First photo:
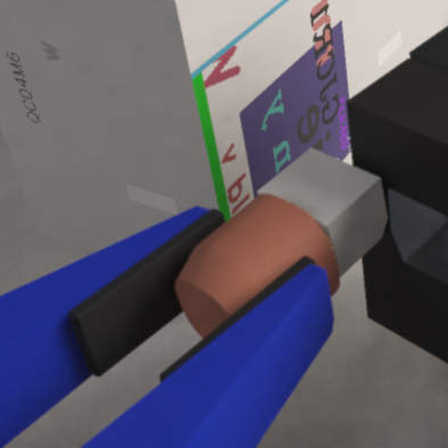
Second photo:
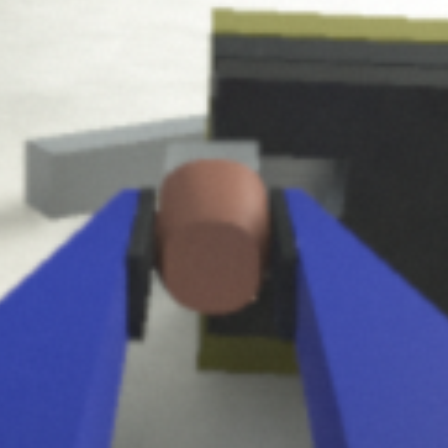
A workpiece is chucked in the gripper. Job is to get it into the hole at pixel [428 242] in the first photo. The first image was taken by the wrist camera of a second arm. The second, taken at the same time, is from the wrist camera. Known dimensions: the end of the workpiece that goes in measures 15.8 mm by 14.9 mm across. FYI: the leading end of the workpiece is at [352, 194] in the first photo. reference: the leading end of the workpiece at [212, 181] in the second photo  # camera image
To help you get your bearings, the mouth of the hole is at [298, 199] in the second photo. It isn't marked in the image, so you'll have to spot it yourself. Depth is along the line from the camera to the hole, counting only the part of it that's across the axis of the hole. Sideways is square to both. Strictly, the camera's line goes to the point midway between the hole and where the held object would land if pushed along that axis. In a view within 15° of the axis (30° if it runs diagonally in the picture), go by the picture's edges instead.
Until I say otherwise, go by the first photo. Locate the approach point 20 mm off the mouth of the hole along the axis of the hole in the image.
[349, 315]

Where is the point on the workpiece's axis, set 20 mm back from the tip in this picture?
[271, 267]

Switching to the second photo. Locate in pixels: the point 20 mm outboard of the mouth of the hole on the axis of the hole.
[309, 241]

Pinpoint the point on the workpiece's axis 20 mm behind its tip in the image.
[211, 229]

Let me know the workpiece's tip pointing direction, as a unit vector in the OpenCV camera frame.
[0.00, -0.34, 0.94]

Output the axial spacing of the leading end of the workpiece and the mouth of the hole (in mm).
0.7

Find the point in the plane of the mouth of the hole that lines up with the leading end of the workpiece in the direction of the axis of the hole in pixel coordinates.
[212, 179]

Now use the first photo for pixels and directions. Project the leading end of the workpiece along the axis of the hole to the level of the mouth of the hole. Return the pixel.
[355, 192]

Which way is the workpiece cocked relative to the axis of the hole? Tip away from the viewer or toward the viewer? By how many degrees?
3 degrees toward

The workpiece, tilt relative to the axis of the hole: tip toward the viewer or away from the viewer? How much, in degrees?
3 degrees toward

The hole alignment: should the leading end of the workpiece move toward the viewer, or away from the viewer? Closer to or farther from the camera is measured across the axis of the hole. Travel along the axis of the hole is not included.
Toward

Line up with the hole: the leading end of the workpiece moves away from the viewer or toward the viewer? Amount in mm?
7.2 mm toward

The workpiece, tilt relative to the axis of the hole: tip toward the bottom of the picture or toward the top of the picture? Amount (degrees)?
2 degrees up

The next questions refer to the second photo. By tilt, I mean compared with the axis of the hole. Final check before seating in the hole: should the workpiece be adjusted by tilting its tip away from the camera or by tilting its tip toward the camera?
It should be adjusted by tilting its tip 4° away from the camera.
